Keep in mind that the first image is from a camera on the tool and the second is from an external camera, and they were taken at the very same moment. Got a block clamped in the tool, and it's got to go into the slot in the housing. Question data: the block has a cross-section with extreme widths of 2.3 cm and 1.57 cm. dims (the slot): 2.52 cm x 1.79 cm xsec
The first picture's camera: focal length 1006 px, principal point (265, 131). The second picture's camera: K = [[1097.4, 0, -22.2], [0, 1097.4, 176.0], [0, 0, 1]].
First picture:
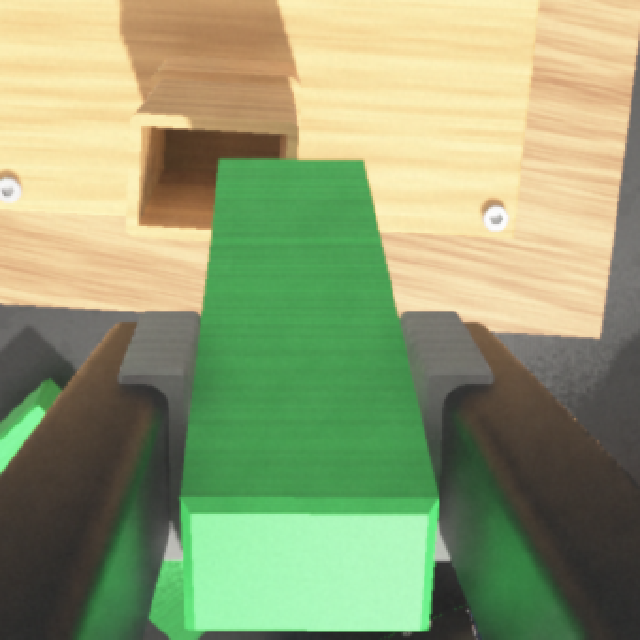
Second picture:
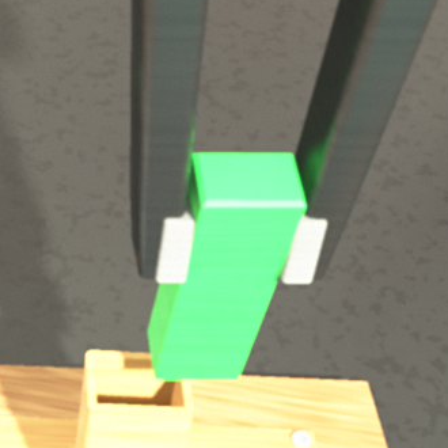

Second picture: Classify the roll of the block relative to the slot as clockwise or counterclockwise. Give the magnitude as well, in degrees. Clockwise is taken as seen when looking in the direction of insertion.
Counterclockwise, 3°
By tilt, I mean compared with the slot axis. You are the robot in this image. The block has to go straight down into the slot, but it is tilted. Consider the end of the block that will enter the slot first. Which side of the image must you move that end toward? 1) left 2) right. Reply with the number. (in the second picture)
2
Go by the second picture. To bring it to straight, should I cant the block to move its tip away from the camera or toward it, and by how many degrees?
Tip toward the camera, 11°
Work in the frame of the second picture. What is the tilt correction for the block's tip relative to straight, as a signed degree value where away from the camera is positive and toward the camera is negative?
-11°
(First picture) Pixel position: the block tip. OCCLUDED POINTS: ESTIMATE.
(291, 201)
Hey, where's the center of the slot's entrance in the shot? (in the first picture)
(212, 180)
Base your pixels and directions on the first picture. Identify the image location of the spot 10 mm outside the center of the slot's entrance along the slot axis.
(208, 194)
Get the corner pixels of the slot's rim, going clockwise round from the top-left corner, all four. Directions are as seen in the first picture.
(141, 125), (287, 134), (281, 234), (137, 225)
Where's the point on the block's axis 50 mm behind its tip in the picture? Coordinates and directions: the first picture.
(299, 387)
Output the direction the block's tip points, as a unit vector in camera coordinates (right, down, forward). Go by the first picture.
[0.00, -0.37, 0.93]
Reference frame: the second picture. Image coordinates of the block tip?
(191, 357)
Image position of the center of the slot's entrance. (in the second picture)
(138, 381)
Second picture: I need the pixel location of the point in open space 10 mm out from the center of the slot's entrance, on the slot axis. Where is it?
(142, 357)
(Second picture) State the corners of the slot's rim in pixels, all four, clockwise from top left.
(93, 356), (179, 360), (185, 408), (95, 404)
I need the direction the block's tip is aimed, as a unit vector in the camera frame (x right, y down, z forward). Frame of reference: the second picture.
[-0.02, 0.65, 0.76]
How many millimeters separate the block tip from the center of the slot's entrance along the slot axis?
11.3 mm
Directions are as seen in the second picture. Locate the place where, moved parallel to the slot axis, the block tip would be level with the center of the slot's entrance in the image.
(186, 383)
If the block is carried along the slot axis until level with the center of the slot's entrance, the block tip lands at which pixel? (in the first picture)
(289, 184)
